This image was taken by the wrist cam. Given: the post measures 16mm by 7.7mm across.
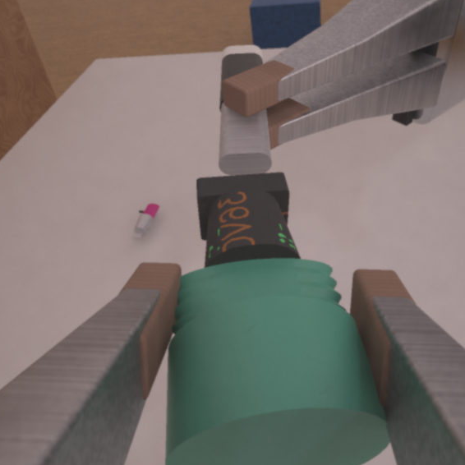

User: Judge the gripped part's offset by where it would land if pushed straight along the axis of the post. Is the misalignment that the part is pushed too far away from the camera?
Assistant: Yes
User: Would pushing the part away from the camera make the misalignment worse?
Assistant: Yes
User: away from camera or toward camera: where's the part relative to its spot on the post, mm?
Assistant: away from camera, 1.3 mm
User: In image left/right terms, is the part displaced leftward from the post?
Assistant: Yes
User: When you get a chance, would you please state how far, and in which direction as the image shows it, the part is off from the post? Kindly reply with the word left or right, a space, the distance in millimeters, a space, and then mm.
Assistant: left 1.4 mm
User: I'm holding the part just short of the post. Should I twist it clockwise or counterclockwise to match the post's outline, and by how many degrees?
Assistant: Counterclockwise, 2 degrees.
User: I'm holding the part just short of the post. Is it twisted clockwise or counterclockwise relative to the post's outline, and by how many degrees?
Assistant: Clockwise, 2 degrees.
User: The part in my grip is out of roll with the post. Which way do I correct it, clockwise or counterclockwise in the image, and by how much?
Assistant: Counterclockwise, by 2°.
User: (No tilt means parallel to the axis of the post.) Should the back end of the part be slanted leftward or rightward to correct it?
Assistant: It should be slanted leftward.
